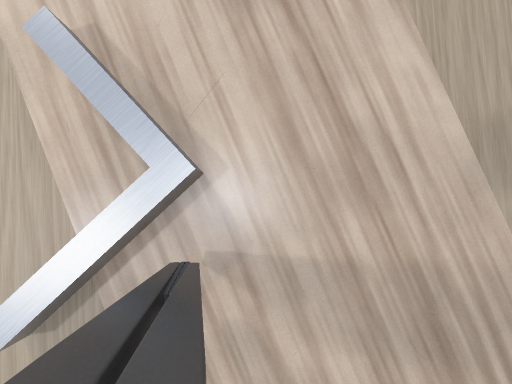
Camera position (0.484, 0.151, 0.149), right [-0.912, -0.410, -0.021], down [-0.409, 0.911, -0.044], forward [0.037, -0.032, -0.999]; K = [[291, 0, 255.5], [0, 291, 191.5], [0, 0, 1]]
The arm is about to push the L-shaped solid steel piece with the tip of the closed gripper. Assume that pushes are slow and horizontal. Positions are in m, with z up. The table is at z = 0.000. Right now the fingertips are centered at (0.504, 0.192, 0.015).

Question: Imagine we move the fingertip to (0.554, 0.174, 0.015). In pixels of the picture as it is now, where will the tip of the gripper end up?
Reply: (106, 189)

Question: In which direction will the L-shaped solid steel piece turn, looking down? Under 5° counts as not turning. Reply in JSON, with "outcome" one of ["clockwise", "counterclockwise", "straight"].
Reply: {"outcome": "straight"}
